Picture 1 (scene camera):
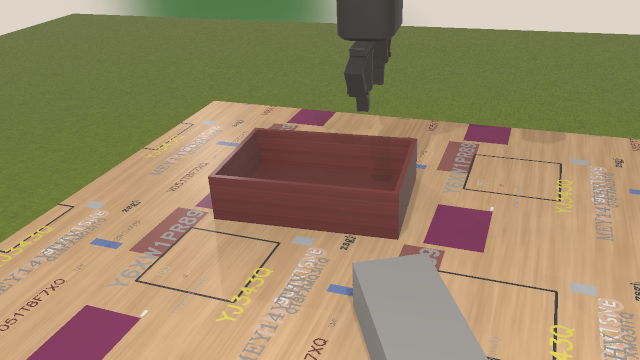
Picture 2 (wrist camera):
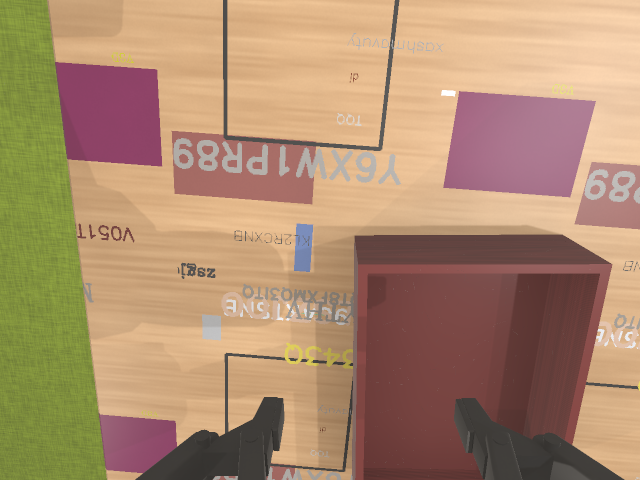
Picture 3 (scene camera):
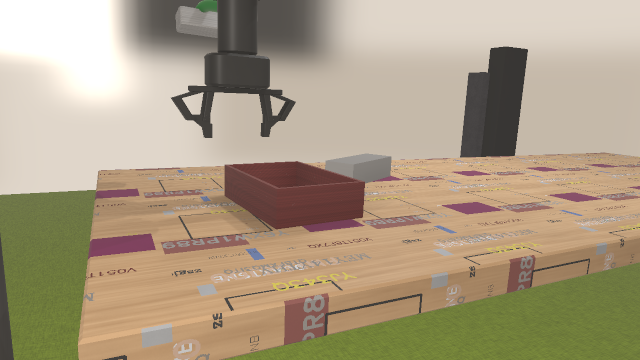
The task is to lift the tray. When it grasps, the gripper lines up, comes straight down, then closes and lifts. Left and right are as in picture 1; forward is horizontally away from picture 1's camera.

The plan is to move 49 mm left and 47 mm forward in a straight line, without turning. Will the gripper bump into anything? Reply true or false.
false
